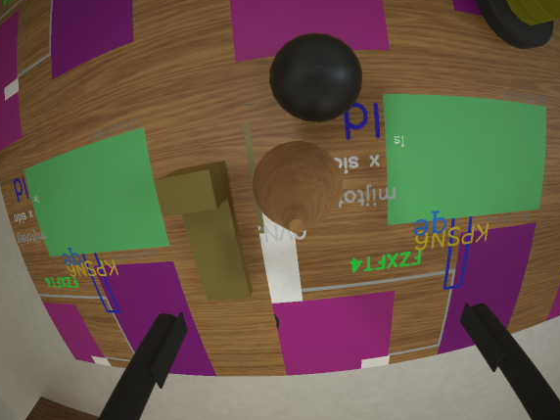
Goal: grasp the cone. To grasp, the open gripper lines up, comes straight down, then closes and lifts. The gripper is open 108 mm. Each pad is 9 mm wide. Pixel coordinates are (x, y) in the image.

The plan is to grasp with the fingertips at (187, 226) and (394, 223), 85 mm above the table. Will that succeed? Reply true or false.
true
